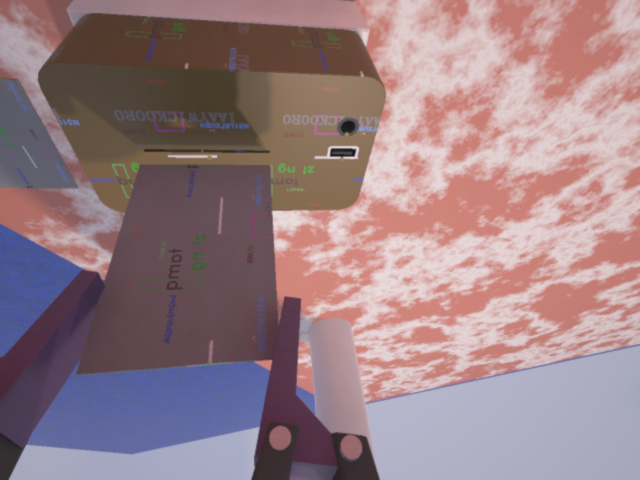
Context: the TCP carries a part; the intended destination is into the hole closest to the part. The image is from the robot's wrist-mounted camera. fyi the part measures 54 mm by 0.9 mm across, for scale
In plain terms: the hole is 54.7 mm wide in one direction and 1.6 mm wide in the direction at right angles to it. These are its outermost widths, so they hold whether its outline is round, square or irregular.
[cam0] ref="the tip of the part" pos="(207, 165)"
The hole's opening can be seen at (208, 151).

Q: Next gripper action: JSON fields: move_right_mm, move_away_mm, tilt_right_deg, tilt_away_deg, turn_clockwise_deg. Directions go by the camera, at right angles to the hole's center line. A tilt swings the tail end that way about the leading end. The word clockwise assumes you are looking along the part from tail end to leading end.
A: {"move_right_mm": 0.0, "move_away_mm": 0.0, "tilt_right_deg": 0, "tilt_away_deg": 0, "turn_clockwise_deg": 0}
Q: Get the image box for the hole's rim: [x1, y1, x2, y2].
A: [145, 149, 268, 153]
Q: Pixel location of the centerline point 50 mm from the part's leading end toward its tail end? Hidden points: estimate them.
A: (195, 260)
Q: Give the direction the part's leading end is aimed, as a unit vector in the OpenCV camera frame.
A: [-0.12, -0.78, 0.62]
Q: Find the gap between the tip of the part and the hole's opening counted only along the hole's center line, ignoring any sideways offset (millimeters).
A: 10 mm
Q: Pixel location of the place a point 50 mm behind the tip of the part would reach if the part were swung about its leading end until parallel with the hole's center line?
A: (195, 260)
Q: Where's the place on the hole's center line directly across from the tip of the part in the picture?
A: (207, 165)
